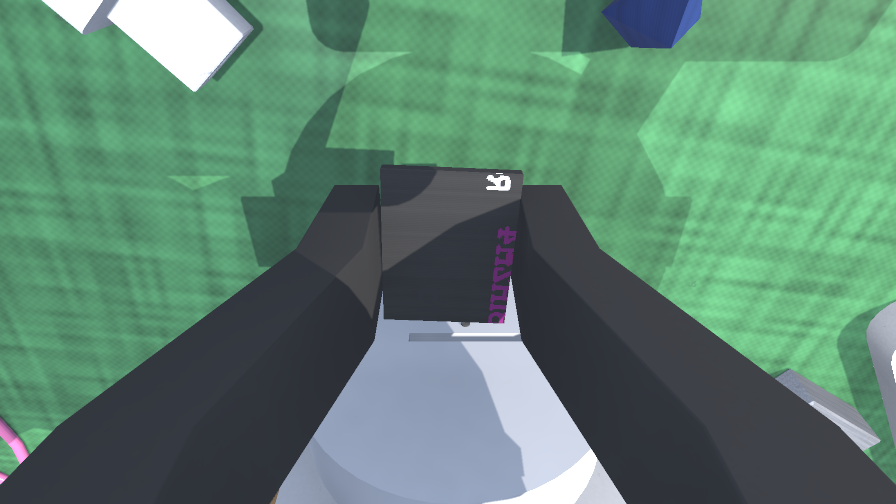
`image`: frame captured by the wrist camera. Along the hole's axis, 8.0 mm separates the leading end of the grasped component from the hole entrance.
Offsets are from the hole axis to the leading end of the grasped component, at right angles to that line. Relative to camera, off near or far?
Near
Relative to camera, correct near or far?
Far
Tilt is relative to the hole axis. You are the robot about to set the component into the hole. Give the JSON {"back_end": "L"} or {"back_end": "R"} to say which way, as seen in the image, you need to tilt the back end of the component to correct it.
{"back_end": "L"}
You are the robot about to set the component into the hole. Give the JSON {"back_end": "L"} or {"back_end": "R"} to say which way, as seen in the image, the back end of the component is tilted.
{"back_end": "R"}
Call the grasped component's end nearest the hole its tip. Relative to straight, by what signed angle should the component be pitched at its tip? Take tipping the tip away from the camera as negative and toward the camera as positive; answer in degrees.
-4°
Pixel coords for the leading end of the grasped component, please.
(444, 318)
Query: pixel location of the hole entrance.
(466, 337)
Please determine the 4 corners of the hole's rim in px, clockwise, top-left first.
(409, 332), (522, 332), (523, 341), (408, 341)
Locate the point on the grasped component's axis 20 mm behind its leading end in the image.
(448, 231)
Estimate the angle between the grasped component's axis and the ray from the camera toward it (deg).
51
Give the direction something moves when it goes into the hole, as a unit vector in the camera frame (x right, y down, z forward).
[0.00, 0.82, 0.57]
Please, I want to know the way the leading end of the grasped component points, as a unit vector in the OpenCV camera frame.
[-0.05, 0.85, 0.52]
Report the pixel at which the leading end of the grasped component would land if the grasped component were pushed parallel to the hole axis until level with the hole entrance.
(444, 347)
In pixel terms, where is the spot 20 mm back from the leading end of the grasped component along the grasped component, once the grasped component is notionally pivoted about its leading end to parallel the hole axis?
(443, 235)
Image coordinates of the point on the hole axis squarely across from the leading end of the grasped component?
(466, 308)
